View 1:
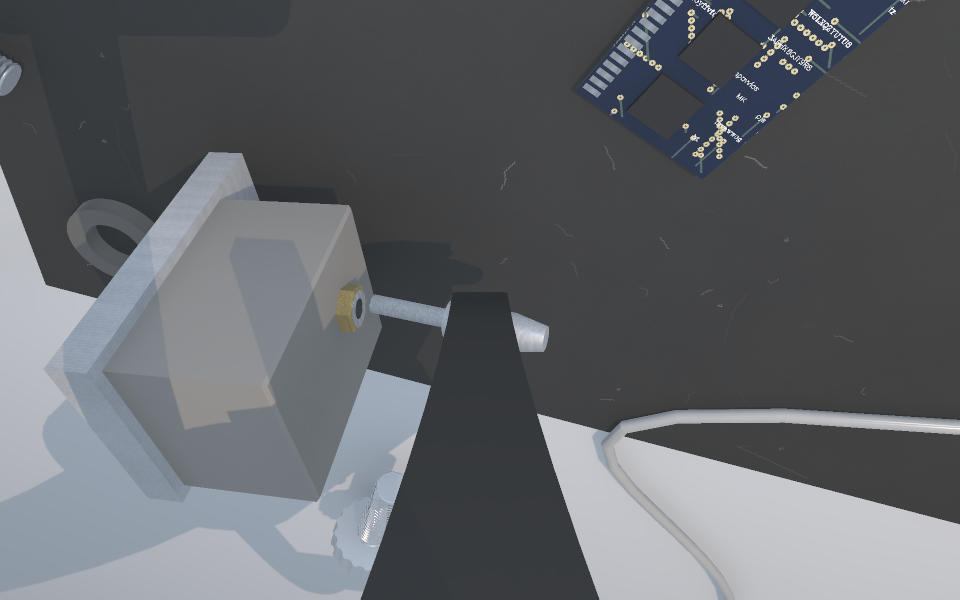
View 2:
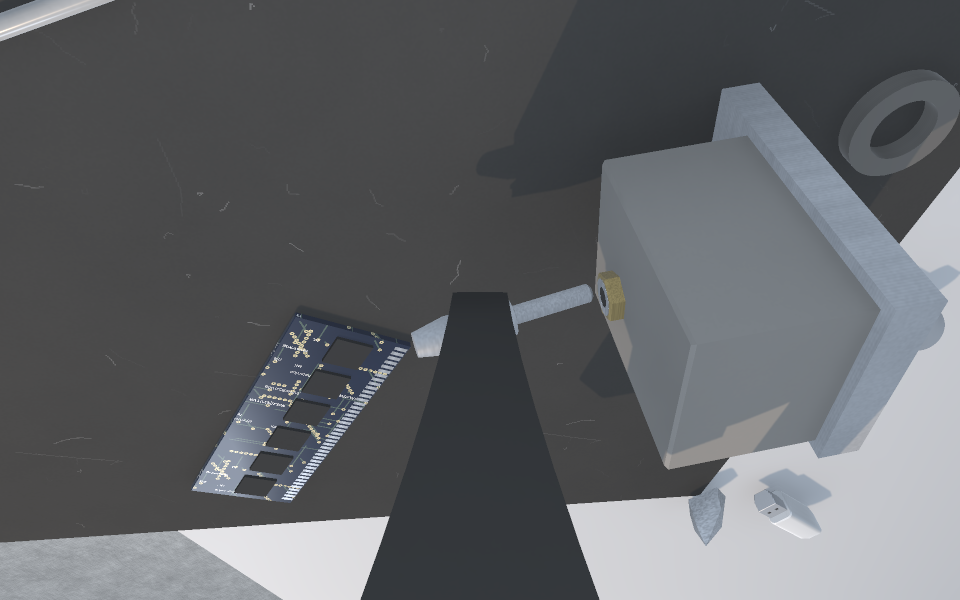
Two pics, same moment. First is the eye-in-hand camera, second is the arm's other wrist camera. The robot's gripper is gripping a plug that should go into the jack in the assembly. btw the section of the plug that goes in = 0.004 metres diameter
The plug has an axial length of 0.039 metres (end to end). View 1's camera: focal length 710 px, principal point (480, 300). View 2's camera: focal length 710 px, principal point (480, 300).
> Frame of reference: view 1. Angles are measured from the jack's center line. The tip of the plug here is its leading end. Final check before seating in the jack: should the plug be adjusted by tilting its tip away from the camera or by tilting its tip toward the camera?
It should be adjusted by tilting its tip 6° toward the camera.
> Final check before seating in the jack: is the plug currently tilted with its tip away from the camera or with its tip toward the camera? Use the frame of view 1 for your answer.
It is tilted with its tip 6° away from the camera.
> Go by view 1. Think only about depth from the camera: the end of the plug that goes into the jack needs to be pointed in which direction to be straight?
Toward the camera
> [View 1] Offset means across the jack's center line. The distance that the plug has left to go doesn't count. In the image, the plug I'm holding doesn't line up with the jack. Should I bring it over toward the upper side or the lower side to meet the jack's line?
lower
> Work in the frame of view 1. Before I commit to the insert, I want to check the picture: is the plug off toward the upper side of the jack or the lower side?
It's off toward the upper side in the picture.
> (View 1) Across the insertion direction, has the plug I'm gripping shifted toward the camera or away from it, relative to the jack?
It has shifted away from the camera.
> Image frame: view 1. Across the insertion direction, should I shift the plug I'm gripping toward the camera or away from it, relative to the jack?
I should shift it toward the camera.
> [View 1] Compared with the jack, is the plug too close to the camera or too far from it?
Too far
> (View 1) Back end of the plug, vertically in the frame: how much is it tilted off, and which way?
7°, down
